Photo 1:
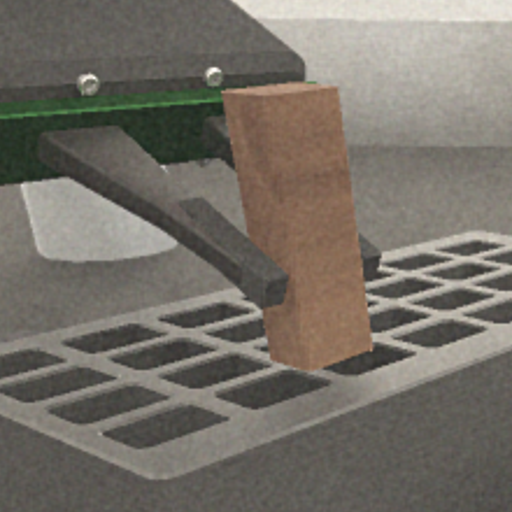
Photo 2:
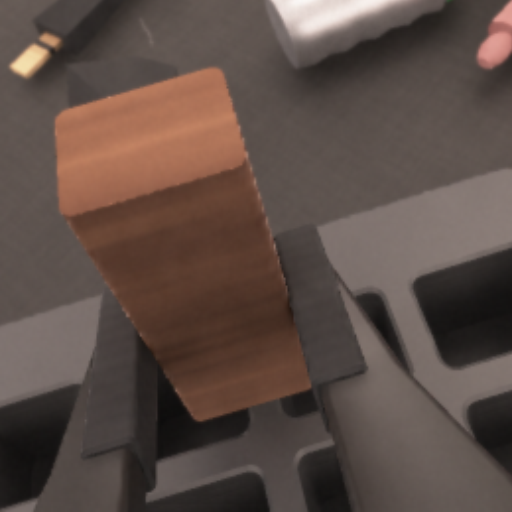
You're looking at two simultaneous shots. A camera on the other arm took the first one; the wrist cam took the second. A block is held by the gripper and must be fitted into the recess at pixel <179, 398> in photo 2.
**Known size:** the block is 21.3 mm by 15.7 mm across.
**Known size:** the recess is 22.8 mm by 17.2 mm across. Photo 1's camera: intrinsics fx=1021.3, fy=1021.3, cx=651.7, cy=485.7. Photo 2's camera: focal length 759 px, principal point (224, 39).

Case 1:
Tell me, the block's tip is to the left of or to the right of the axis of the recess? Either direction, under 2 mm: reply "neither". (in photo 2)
right

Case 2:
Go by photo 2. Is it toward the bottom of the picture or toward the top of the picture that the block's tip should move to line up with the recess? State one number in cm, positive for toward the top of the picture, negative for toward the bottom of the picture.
-0.36

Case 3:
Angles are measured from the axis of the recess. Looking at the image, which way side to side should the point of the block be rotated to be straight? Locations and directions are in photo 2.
Right

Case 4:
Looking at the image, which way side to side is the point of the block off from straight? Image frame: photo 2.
Left

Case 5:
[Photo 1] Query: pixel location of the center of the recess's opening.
(363, 358)

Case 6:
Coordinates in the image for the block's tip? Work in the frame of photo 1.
(322, 353)

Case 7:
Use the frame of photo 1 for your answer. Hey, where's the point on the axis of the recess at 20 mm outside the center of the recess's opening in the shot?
(354, 284)

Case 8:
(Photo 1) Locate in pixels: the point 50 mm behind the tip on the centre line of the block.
(290, 149)

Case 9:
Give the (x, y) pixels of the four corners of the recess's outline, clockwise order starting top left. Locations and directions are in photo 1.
(307, 363), (373, 341), (417, 353), (351, 376)

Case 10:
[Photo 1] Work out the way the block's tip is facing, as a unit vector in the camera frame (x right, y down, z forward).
[0.00, 0.89, 0.46]

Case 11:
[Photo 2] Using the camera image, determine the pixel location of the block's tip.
(244, 359)

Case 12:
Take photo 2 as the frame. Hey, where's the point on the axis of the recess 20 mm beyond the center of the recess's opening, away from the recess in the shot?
(145, 353)

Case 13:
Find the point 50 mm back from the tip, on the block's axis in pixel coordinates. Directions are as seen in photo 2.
(173, 200)

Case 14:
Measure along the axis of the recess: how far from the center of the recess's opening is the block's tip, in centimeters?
0.50 cm

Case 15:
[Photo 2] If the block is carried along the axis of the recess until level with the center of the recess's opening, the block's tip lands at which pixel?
(250, 370)

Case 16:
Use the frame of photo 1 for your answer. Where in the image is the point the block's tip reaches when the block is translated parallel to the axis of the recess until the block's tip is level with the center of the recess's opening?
(325, 372)
